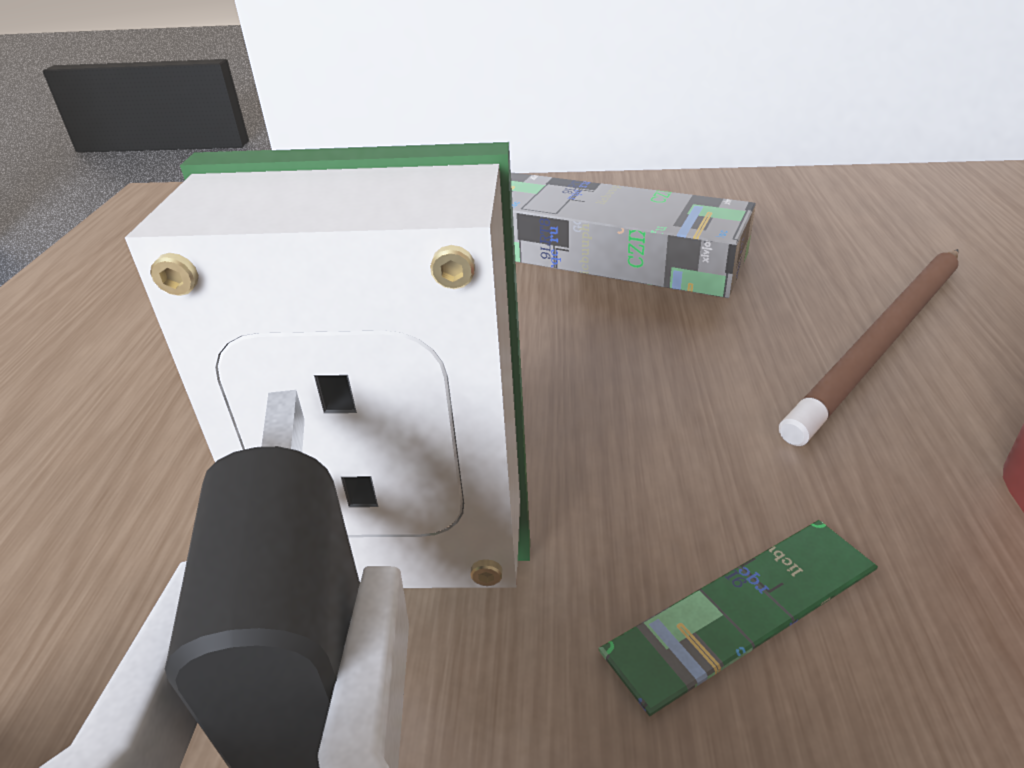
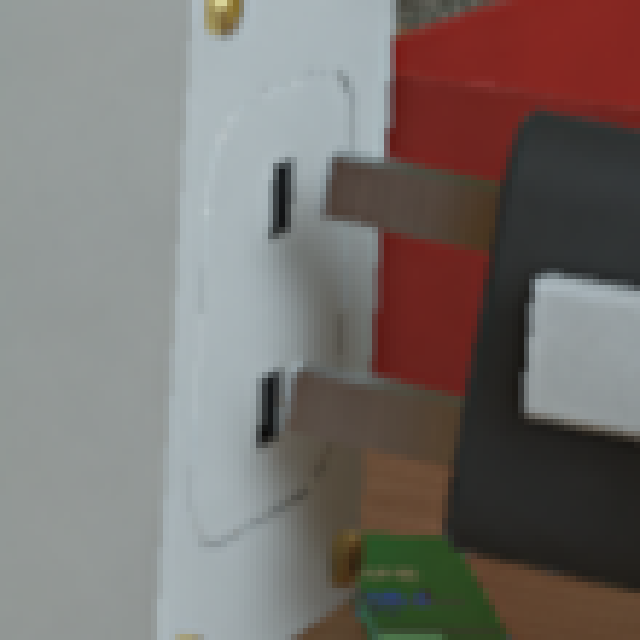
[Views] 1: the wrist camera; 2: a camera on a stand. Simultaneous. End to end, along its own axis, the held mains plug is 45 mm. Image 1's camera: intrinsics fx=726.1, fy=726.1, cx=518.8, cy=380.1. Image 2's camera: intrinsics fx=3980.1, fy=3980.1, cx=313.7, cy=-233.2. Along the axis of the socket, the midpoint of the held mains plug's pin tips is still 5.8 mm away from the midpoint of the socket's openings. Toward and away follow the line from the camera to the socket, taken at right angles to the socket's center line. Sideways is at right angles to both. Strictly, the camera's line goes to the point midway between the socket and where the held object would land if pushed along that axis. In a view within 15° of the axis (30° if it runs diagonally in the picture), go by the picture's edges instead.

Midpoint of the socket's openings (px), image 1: (348, 445)
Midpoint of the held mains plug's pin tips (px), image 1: (301, 453)
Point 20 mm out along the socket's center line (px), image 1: (318, 537)
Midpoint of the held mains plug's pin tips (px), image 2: (307, 288)
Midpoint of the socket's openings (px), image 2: (275, 303)
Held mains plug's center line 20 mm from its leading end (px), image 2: (501, 331)
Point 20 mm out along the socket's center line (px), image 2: (457, 334)
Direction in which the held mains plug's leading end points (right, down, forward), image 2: [-0.96, -0.18, 0.20]
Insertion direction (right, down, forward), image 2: [-0.91, -0.10, 0.40]
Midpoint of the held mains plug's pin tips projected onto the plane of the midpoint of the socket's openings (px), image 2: (254, 279)
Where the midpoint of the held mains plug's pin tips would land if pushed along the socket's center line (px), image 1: (311, 429)

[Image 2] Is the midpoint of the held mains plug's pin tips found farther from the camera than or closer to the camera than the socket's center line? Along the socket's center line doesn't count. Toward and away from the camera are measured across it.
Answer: Closer

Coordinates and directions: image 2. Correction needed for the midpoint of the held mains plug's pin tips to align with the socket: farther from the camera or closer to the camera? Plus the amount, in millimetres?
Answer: Farther, 6.4 mm

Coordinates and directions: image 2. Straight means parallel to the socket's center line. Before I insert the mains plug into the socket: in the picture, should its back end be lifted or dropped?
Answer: Lifted

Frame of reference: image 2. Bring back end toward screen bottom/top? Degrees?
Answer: Toward screen top, 2.8°

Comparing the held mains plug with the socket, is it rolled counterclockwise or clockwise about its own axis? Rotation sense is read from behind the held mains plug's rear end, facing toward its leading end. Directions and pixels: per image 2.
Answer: Clockwise

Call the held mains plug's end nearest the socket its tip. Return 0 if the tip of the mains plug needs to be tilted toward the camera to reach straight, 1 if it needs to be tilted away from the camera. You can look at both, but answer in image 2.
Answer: 1

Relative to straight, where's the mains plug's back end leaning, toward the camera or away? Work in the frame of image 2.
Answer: It's leaning away from the camera.

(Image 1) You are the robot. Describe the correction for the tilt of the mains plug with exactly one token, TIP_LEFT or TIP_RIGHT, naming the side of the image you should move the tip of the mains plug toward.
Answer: TIP_RIGHT

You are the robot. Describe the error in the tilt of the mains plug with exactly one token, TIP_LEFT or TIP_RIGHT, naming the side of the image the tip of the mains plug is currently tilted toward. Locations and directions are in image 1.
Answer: TIP_LEFT

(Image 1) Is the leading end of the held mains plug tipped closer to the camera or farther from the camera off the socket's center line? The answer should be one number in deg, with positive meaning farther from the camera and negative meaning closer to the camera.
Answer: -0.6
